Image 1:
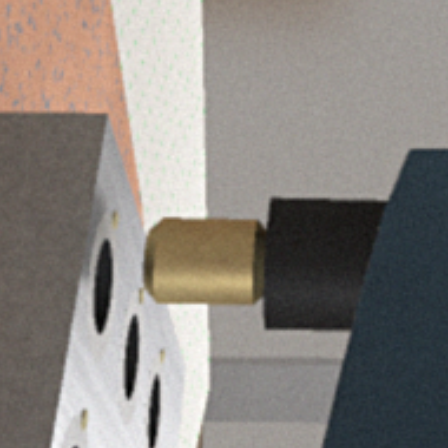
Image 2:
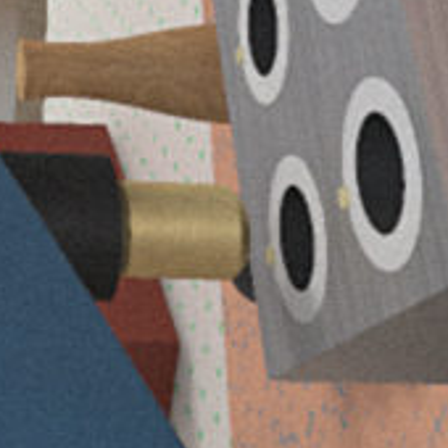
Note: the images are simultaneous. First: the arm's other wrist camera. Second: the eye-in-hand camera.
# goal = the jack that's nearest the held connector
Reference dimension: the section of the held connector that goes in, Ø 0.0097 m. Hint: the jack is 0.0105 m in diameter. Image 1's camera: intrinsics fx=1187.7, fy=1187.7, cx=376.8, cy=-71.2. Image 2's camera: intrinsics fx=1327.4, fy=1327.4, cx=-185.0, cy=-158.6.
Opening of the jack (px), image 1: (103, 286)
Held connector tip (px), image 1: (147, 259)
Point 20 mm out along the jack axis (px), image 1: (279, 287)
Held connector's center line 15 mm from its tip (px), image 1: (276, 262)
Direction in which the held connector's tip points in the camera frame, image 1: [-1.00, -0.03, -0.02]
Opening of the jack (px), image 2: (296, 237)
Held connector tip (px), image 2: (240, 232)
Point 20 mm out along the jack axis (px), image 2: (99, 233)
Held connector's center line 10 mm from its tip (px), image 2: (144, 228)
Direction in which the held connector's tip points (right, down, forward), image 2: [1.00, 0.04, -0.01]
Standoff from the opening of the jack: 4.4 mm
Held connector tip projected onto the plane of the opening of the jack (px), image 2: (283, 233)
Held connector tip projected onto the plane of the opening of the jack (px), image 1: (109, 259)
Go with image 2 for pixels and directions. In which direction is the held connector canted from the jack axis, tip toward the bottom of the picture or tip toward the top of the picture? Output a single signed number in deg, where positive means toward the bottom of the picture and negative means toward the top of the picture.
1
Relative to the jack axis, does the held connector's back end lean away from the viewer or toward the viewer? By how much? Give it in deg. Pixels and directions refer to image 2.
0 degrees
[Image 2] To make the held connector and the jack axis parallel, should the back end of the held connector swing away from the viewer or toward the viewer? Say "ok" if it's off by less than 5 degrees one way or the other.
ok
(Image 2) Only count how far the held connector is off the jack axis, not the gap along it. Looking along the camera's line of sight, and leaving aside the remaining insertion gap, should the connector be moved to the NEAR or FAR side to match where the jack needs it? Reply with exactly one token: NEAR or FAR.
NEAR
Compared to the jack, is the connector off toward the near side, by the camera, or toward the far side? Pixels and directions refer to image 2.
Toward the far side, 4.0 mm.
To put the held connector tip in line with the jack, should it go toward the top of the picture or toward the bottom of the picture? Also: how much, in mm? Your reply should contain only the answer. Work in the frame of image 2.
0.4 mm down
